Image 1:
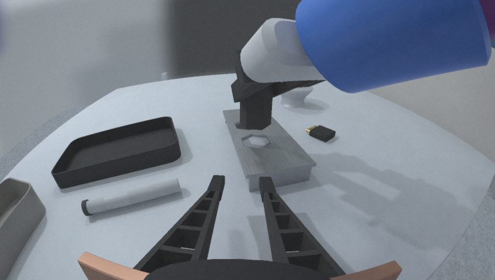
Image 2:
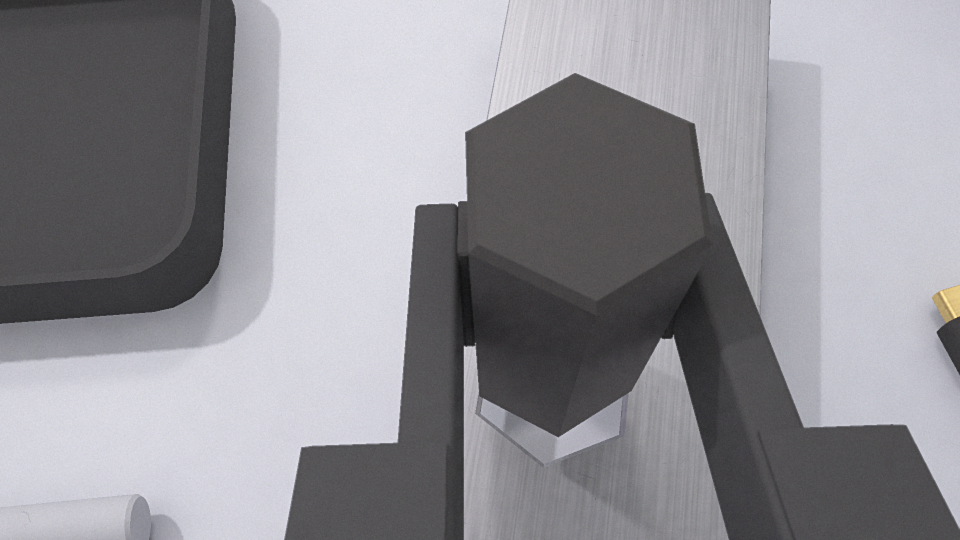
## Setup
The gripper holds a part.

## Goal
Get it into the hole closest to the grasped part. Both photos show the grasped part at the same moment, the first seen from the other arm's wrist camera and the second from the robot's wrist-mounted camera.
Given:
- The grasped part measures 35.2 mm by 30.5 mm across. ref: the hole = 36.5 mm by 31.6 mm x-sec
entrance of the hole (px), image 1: (256, 140)
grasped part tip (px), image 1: (255, 124)
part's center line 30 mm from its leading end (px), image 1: (256, 98)
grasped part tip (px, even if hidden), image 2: (552, 353)
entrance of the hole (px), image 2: (554, 383)
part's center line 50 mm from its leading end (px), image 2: (571, 254)
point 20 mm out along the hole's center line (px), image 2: (559, 355)
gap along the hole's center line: 20.9 mm
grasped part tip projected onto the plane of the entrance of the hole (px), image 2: (548, 383)
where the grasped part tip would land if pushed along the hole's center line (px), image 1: (255, 140)
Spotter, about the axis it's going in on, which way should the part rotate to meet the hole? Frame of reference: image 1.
Clockwise
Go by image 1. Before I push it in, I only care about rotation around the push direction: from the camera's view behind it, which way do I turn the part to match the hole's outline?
Clockwise
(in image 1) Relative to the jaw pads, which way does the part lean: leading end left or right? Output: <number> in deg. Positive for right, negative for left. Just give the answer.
-1
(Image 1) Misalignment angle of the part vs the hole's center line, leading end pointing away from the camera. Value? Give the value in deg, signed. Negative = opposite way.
1
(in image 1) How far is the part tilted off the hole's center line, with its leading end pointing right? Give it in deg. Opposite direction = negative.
-1
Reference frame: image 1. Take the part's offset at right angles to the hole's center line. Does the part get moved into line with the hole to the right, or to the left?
right
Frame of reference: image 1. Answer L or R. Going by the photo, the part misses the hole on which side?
L
